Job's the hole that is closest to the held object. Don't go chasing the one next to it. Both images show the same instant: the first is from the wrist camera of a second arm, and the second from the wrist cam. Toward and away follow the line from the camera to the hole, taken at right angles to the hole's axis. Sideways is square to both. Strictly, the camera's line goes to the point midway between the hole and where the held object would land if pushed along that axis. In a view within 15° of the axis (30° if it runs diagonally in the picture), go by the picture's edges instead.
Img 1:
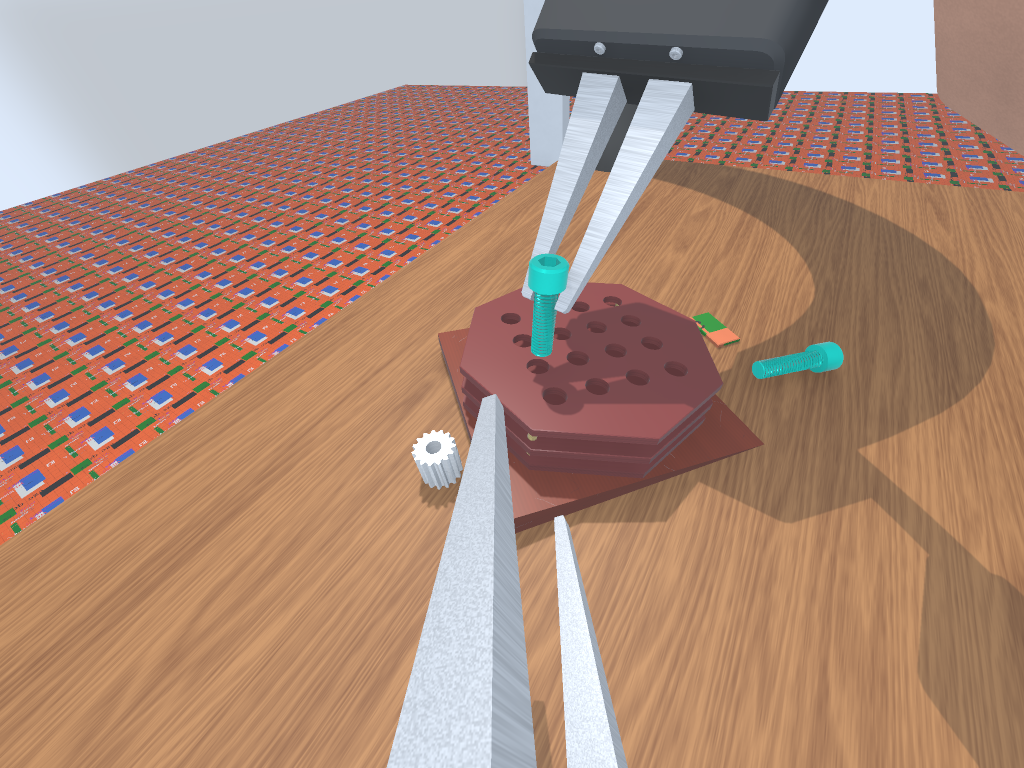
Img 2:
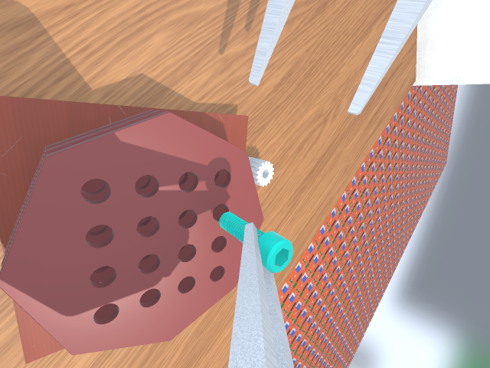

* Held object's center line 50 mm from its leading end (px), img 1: [548, 265]
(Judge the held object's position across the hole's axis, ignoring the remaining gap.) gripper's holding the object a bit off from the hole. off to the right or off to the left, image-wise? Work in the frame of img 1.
to the right
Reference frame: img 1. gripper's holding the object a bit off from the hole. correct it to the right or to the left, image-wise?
to the left
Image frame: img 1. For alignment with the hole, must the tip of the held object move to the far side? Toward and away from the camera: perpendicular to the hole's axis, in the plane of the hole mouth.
No
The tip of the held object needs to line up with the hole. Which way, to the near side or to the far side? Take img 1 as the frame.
Near side
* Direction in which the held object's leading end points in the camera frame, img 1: [-0.02, 0.73, 0.69]
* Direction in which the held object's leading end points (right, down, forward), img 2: [-0.60, -0.26, 0.76]
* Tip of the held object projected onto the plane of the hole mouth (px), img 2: [218, 214]
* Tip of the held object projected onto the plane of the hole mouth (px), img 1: [540, 364]
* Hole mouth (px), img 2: [220, 212]
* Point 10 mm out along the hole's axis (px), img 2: [228, 217]
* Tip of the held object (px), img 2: [226, 219]
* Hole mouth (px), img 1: [537, 366]
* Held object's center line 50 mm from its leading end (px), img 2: [279, 255]
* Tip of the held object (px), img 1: [541, 350]
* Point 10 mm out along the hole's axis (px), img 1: [539, 352]
